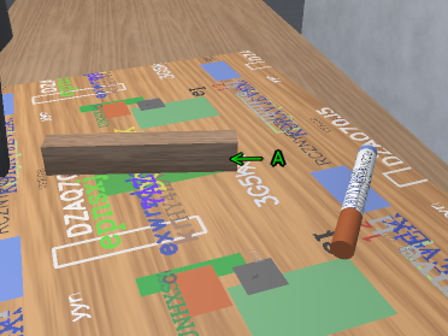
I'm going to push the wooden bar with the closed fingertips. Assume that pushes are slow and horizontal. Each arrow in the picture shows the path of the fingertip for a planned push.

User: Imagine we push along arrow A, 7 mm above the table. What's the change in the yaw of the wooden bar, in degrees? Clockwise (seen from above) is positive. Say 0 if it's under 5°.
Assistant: 0
